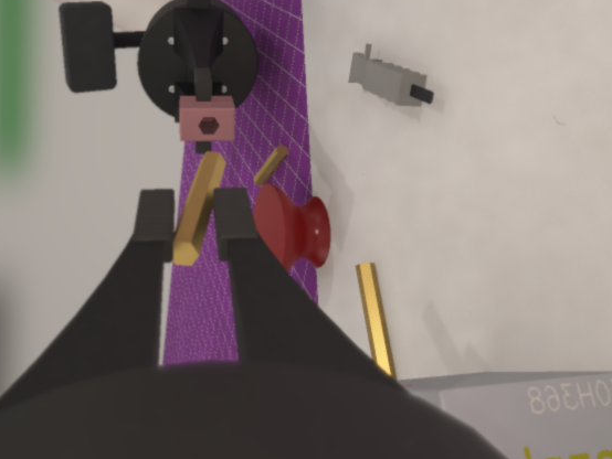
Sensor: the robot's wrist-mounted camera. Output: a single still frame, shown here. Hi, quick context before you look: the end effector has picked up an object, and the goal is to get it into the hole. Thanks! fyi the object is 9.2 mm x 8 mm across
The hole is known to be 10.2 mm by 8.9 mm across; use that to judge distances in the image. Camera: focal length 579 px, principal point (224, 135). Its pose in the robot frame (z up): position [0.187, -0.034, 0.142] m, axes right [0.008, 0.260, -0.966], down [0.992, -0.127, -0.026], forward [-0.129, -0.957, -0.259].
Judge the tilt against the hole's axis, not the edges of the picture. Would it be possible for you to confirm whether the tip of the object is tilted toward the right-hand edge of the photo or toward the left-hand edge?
It is tilted toward the right-hand edge.
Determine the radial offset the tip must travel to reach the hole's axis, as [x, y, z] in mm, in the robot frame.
[8.0, -3.7, -1.9]
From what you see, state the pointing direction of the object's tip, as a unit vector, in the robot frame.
[-0.55, -0.75, -0.36]
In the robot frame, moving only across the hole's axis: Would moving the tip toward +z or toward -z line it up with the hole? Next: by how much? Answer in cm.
-z, 0.19 cm
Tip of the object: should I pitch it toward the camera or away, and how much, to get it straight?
Away, 6.2°
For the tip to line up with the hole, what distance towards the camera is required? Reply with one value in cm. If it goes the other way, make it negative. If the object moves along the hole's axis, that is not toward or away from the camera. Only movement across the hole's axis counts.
-0.90
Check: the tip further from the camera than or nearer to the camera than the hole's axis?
nearer
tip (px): (213, 161)
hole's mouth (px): (208, 125)
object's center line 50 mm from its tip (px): (185, 247)
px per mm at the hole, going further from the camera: 2.0
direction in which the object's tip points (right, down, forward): [0.14, -0.44, 0.89]
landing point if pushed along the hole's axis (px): (206, 107)
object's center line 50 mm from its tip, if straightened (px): (221, 228)
